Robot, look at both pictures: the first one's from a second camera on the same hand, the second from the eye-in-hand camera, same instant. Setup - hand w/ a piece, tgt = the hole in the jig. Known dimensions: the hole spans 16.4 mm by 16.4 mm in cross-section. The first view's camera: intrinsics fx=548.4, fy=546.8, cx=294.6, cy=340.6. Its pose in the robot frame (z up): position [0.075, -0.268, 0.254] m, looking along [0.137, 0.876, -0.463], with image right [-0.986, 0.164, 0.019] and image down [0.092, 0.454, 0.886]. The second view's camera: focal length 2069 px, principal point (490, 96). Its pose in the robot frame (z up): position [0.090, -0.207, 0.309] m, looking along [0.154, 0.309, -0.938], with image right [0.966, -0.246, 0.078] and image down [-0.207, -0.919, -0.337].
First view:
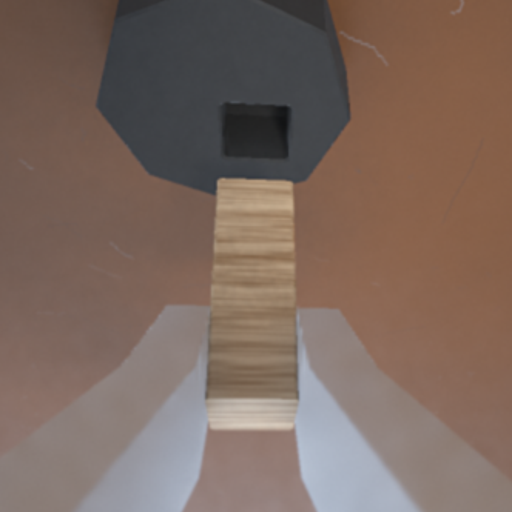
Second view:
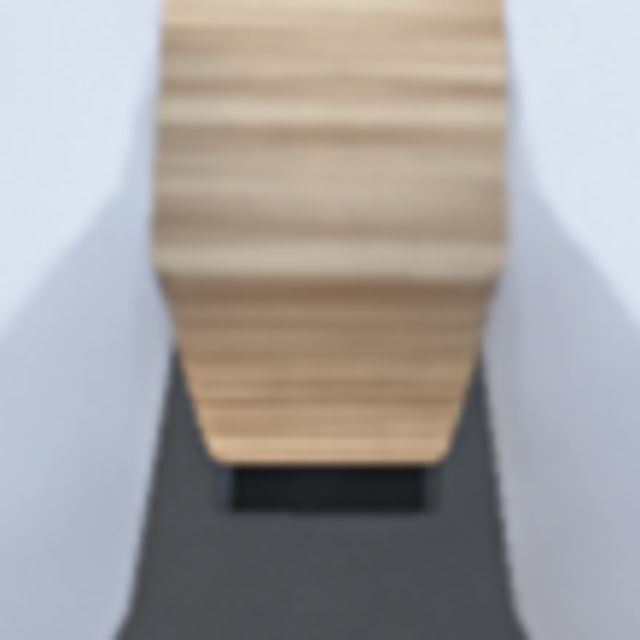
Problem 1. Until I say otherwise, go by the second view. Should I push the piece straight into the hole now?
Yes. It's lined up and straight, so guide it straight in.
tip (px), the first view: (255, 205)
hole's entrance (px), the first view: (256, 134)
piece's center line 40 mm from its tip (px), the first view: (252, 367)
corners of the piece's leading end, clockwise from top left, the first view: (217, 178), (293, 181), (288, 229), (220, 227)
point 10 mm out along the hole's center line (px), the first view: (255, 164)
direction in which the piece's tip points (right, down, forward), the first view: [-0.02, -0.89, 0.46]
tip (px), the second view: (330, 343)
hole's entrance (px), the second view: (329, 408)
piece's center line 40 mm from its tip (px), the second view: (331, 168)
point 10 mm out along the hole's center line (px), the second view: (330, 382)
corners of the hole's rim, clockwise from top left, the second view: (227, 305), (435, 307), (434, 513), (220, 513)
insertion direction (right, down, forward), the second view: [-0.08, 0.34, 0.94]
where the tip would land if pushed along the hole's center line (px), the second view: (329, 407)
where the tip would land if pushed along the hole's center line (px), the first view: (256, 134)
